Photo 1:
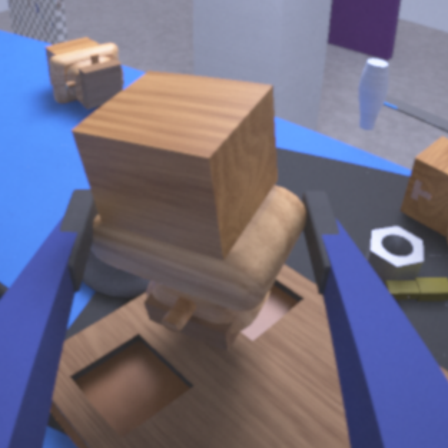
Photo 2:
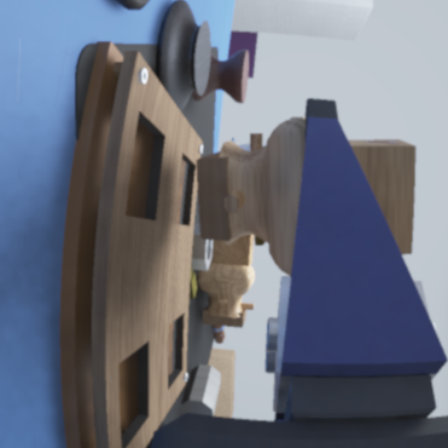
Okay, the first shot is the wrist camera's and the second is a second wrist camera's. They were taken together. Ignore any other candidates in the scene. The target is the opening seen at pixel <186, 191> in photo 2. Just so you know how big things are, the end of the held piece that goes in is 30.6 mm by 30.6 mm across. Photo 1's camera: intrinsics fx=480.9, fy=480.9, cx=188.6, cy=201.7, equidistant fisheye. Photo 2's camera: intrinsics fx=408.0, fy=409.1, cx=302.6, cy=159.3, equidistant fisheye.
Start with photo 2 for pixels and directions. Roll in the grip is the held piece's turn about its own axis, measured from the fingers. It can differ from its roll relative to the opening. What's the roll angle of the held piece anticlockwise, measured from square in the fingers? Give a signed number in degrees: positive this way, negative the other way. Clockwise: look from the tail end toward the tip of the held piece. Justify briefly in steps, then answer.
Across its tip, its midline runs from (207, 155) to (211, 226)
Square in the fingers, that would run from (202, 162) to (215, 218)
So it's rolled about 29° clockwise
Answer: -29
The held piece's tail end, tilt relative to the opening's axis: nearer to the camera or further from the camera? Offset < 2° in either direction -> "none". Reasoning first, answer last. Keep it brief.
If it were straight, the held piece would be seen about 80° from end-on
It's seen about 73° from end-on
Its tail end leans 80 - 73 = 7° nearer to the camera, so its tip points further from the camera
Answer: nearer
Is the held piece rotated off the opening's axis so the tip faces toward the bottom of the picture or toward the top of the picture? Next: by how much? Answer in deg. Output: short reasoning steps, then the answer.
Tip at (209, 191)
50 mm back along its center line: (334, 192)
If it were straight, that would be at (333, 201)
The difference has a component of 8.1 px toward the top of the picture
At about 2.53 px/mm, that's 8.1 / 2.53 = 3.2 mm
Its tail end leans asin(3.2 / 50) = 4° that way, so its tip points toward the bottom of the picture
Answer: 4° down
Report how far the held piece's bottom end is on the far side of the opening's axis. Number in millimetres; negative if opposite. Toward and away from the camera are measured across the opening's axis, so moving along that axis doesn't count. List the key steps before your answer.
Photo 2: tip at (209, 191), opening at (186, 191)
Photo 1: tip at (209, 305), opening at (250, 297)
Let g be the gap along the axis, d the offset away from photo 2's camera, and s the offset downward in photo 2
s ≈ -0.8 mm
In photo 2 it looks 9.4 mm out along the axis: 0.97 g + 0.22 d = 9.4
In photo 1 it looks -13.9 mm across the axis (right is positive): 0.54 d + 0.84 s = -13.9
Solving: g = 15.2 mm, d = -24.5 mm
Answer: -24.5
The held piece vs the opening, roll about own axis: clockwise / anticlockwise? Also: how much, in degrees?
18° anticlockwise
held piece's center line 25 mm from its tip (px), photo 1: (200, 256)
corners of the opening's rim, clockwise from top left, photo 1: (195, 295), (249, 260), (304, 298), (252, 340)
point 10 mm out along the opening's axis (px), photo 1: (252, 280)
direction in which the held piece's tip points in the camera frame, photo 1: [0.14, 0.77, 0.62]
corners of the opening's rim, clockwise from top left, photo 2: (182, 152), (195, 165), (190, 226), (175, 223)
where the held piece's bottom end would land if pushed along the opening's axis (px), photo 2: (173, 188)
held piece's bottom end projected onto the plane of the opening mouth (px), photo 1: (208, 332)
